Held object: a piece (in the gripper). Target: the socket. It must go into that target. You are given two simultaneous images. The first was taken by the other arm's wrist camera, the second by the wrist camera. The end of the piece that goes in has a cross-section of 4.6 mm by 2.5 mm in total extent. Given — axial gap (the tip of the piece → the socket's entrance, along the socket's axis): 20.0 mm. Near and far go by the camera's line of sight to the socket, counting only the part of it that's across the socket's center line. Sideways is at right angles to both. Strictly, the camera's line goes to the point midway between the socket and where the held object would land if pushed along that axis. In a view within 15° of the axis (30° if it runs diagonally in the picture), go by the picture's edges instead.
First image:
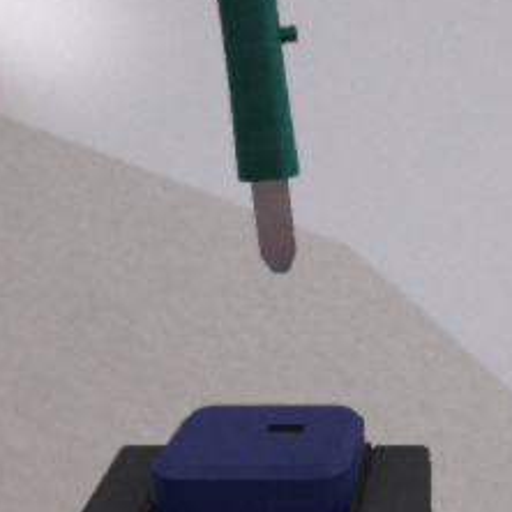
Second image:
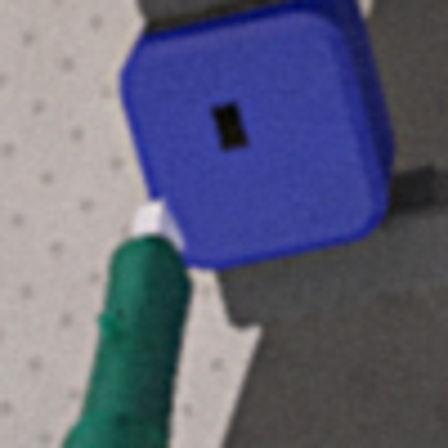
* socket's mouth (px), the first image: (285, 428)
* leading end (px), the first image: (281, 272)
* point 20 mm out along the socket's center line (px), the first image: (278, 279)
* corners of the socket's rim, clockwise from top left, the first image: (268, 424), (306, 424), (302, 432), (264, 432)
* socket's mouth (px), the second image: (230, 126)
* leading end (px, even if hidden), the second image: (162, 213)
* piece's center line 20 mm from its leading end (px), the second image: (145, 312)
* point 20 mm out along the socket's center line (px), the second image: (203, 200)
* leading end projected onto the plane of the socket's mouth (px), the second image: (191, 138)
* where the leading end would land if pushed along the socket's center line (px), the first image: (287, 417)
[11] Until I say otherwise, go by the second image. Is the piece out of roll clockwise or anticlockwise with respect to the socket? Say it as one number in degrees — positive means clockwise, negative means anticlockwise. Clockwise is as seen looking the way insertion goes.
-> -9
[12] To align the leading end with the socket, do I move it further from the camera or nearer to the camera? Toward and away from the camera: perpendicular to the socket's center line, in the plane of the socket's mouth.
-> nearer
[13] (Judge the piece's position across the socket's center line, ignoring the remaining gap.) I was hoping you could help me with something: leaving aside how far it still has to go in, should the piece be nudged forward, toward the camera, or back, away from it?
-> forward
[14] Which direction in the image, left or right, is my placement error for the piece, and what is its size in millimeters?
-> Left, 3.1 mm
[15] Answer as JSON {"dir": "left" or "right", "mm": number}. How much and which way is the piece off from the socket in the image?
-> {"dir": "left", "mm": 3.1}
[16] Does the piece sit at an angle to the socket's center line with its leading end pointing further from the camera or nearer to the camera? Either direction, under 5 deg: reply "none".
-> none
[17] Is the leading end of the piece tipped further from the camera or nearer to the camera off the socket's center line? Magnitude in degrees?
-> nearer, 1 deg
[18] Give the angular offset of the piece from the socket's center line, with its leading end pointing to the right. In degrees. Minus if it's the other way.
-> -5
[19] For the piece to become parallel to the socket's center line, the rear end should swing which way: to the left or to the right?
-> left
